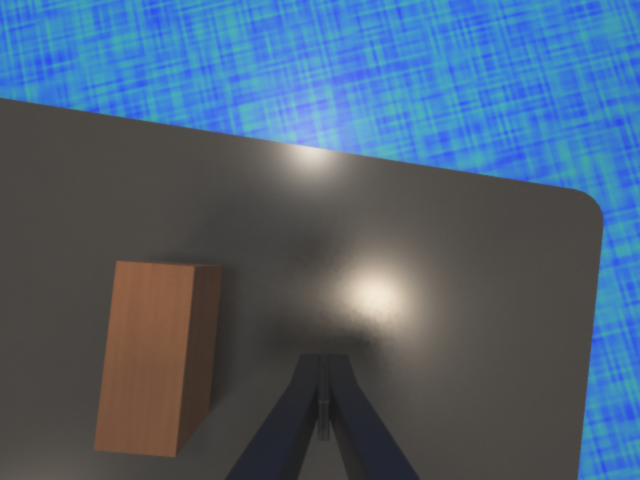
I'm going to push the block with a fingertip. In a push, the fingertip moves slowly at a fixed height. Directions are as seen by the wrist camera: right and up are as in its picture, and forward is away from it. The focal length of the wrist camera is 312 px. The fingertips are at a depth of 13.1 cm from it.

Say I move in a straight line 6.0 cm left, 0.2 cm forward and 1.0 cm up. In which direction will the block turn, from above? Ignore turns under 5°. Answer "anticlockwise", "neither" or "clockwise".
neither

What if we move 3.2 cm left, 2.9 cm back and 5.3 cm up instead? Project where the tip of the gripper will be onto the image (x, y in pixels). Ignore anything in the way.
[227, 243]

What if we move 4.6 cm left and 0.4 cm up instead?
[214, 359]

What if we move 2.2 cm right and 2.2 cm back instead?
[387, 395]

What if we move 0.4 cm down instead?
[323, 379]

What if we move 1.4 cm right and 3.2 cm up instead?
[357, 293]

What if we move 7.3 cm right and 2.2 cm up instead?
[498, 316]
